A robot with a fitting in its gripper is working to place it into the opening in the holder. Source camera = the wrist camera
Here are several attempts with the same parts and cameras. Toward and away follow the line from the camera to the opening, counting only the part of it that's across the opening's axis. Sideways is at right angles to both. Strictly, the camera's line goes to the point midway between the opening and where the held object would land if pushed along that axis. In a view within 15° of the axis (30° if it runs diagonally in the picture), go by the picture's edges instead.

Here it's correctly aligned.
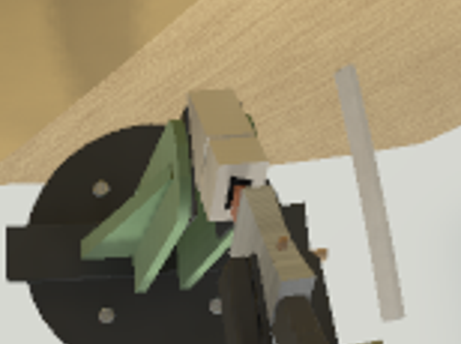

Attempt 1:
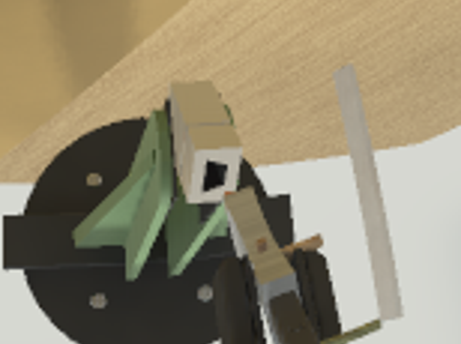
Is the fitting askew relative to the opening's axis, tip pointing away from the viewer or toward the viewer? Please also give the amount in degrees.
away, 2°

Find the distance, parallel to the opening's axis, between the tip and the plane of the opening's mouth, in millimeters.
11.6 mm

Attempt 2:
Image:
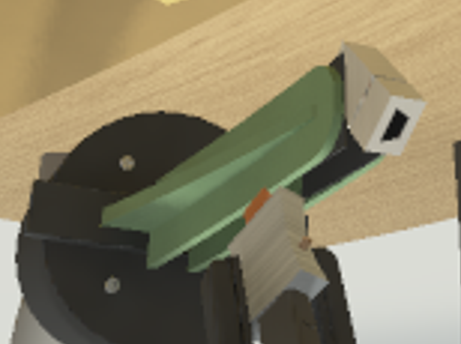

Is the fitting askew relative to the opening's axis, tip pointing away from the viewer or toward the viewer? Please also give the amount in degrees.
away, 8°

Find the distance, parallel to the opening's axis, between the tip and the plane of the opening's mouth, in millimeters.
12.5 mm
